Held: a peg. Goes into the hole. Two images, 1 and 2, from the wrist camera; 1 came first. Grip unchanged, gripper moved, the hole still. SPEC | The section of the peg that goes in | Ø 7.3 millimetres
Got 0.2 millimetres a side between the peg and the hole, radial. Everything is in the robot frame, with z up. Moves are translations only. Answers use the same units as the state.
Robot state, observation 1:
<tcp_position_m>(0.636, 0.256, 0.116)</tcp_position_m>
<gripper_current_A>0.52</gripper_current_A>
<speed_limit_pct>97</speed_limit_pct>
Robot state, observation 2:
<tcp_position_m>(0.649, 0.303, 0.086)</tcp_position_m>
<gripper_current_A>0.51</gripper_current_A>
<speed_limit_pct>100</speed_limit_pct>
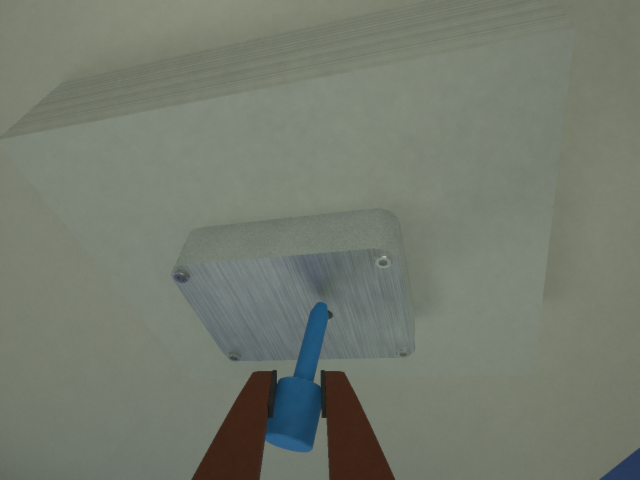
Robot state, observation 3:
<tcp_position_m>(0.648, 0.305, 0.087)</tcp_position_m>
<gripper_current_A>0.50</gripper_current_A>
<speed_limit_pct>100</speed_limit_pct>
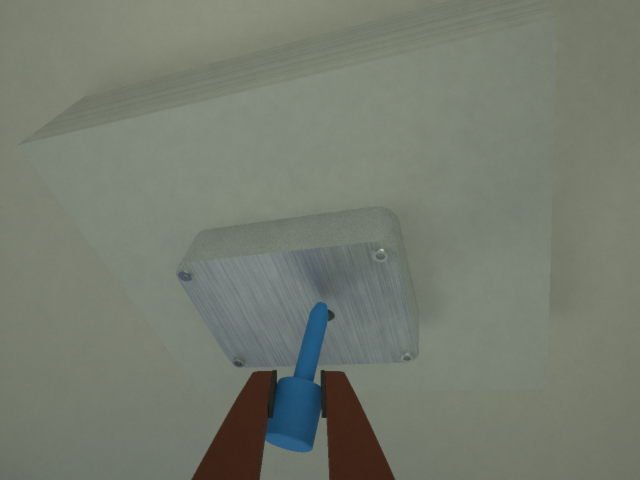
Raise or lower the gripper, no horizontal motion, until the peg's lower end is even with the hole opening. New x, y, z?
(0.648, 0.305, 0.083)
